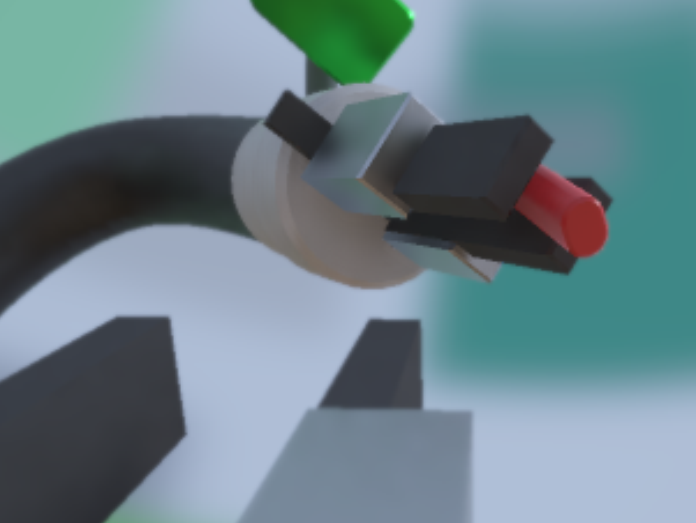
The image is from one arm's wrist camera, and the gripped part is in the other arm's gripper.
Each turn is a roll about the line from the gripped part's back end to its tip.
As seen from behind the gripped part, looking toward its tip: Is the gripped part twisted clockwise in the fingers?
no
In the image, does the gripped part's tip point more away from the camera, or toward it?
toward
